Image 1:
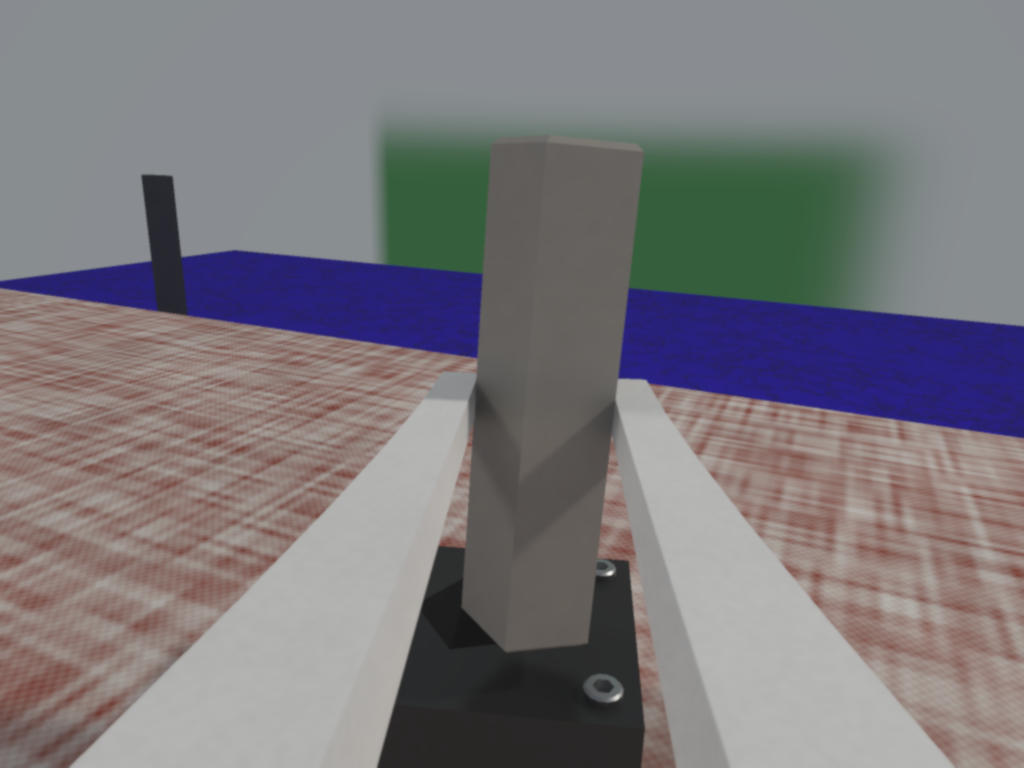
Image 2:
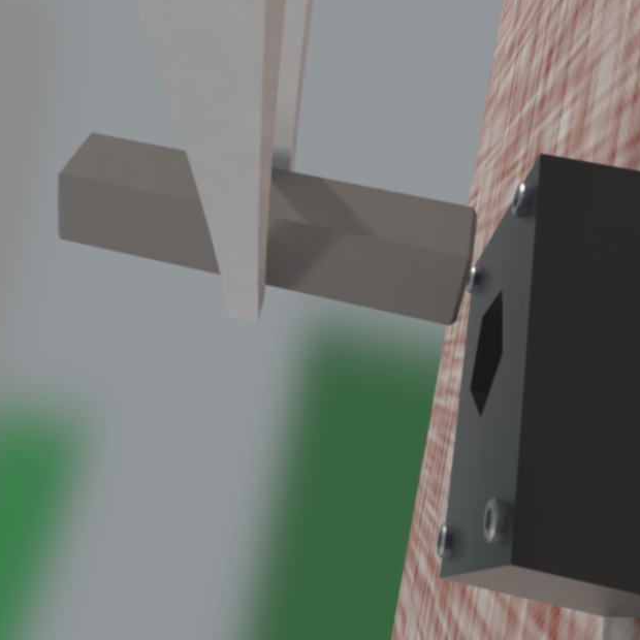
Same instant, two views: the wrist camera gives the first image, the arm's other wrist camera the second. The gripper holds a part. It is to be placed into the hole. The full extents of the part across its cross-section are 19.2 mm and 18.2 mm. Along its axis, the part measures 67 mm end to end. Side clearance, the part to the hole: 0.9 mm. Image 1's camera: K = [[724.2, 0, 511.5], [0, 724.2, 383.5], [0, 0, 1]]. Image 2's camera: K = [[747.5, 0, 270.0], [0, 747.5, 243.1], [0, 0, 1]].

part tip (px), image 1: (529,618)
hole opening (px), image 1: (482,610)
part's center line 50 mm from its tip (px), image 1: (560,277)
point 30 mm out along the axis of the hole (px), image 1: (485,441)
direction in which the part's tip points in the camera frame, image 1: [-0.07, 0.97, 0.25]
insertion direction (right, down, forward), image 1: [-0.03, 0.95, 0.30]
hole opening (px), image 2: (487,352)
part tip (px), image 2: (464,270)
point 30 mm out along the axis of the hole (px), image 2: (310,316)
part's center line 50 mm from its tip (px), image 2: (168,208)
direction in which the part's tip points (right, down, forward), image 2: [0.97, 0.21, -0.16]
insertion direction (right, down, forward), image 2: [0.98, 0.19, -0.10]
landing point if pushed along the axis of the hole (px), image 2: (510,279)
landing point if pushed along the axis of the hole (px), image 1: (527,660)
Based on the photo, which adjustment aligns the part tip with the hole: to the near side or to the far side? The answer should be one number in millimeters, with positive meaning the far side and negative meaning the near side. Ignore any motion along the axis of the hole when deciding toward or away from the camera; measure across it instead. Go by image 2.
7
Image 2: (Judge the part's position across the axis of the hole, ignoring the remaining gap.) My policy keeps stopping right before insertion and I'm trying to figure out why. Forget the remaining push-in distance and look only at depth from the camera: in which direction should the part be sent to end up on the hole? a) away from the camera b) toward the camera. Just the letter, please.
a
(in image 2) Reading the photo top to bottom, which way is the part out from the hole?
Toward the top
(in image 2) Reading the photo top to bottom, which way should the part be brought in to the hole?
Toward the bottom
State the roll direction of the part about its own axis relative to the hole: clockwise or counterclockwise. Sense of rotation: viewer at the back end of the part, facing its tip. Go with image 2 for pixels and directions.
counterclockwise
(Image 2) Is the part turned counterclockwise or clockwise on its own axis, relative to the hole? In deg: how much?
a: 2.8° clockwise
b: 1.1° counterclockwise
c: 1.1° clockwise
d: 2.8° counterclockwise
d
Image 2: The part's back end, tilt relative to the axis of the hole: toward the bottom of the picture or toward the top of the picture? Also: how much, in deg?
up, 1.1°
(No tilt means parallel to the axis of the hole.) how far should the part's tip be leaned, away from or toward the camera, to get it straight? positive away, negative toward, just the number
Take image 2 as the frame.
+3.6°
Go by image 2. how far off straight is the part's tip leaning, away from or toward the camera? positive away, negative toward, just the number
-3.6°
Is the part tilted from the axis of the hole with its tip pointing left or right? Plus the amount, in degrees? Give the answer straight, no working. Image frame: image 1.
left, 2.7°
